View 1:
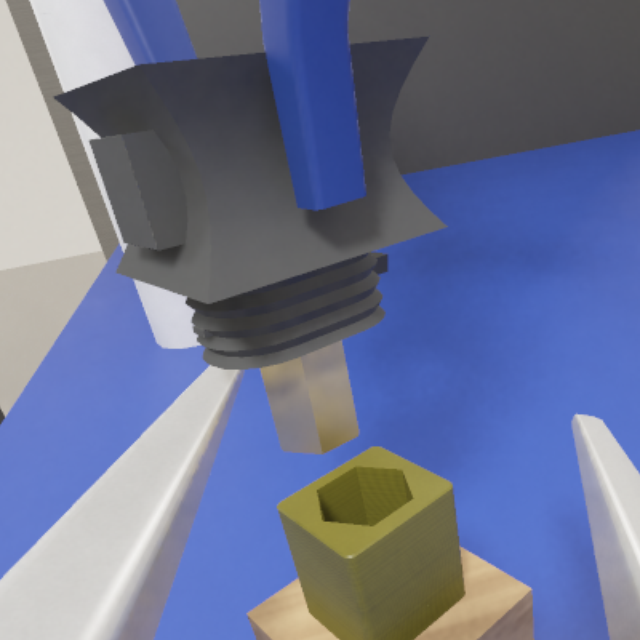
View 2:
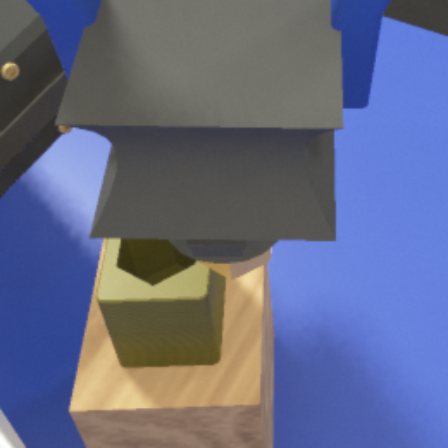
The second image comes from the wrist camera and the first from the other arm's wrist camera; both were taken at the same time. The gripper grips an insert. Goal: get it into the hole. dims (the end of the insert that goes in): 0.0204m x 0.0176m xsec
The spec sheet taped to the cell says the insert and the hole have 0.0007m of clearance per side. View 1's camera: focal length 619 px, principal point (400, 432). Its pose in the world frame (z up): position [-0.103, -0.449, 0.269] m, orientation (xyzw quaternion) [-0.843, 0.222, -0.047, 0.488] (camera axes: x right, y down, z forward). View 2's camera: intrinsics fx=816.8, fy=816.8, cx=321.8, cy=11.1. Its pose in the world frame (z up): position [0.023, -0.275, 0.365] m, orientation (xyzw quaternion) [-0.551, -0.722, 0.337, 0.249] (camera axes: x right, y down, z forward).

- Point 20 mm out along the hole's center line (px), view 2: (146, 195)
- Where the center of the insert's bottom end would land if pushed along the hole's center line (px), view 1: (324, 455)
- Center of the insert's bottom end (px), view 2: (235, 243)
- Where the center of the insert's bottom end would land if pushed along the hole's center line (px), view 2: (236, 257)
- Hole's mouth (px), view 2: (158, 245)
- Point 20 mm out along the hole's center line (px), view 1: (346, 412)
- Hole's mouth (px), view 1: (363, 494)
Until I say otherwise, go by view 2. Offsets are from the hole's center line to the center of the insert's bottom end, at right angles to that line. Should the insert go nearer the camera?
No
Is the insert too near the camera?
Yes
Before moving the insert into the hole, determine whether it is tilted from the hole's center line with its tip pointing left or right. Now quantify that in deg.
1° left
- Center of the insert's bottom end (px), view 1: (319, 434)
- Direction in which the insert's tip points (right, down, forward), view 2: [-0.02, 0.74, 0.67]
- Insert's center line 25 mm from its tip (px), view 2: (229, 179)
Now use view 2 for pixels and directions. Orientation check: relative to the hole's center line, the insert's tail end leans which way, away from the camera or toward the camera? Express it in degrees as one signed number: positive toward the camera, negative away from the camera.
2
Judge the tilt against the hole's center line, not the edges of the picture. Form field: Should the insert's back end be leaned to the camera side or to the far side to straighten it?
The back end should be leaned 2° to the far side.
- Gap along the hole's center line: 5.8 mm
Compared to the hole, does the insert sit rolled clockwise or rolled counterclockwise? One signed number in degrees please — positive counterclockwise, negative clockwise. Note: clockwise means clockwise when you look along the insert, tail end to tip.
-2
